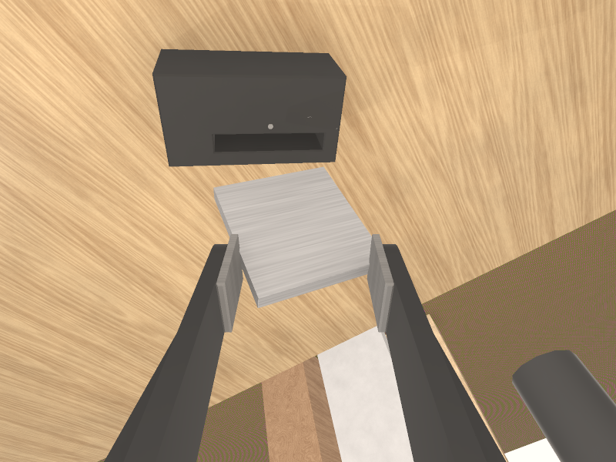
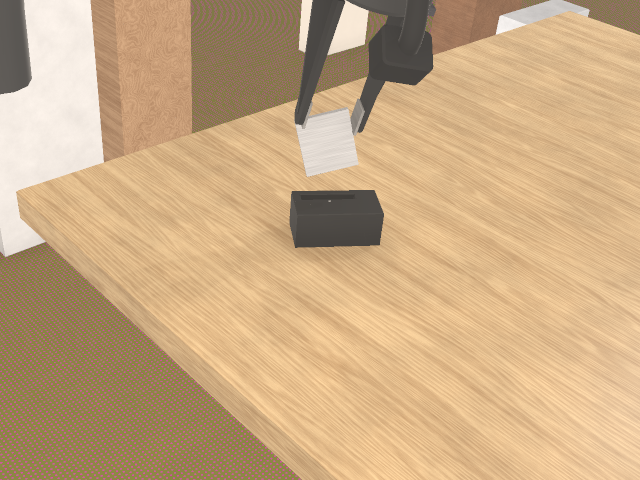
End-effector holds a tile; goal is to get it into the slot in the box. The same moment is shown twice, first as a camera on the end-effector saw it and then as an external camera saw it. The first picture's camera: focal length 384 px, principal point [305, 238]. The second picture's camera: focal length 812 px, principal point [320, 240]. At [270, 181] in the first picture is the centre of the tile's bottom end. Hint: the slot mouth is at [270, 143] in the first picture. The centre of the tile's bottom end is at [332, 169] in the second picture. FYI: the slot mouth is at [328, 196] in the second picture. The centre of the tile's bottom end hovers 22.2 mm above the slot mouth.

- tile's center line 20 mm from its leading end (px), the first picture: [291, 220]
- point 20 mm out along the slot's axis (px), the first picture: [276, 168]
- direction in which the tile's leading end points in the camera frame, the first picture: [-0.40, -0.72, 0.56]
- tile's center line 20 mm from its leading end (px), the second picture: [327, 146]
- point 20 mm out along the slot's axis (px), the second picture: [330, 174]
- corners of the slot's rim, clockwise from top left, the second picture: [300, 194], [354, 193], [355, 198], [301, 199]
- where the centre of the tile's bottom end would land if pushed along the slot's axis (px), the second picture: [329, 193]
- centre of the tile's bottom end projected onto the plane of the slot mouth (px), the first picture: [264, 152]

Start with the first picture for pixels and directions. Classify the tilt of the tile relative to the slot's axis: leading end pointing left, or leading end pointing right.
left

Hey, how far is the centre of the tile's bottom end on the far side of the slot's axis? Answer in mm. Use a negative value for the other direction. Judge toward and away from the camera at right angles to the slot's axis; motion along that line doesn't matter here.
3.6

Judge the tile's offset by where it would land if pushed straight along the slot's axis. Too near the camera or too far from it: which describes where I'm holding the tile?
Too far from it.

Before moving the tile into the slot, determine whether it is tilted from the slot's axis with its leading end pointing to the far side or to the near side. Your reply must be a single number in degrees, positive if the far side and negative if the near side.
-12

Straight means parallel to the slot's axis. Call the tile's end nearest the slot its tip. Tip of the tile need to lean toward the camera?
No

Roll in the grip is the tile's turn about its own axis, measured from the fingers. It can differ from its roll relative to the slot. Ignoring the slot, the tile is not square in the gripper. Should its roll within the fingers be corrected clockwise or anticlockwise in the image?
Anticlockwise

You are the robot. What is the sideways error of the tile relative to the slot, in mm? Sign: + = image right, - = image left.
-3.0 mm

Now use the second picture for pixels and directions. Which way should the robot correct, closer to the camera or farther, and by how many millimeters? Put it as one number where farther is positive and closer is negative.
-4.5 mm
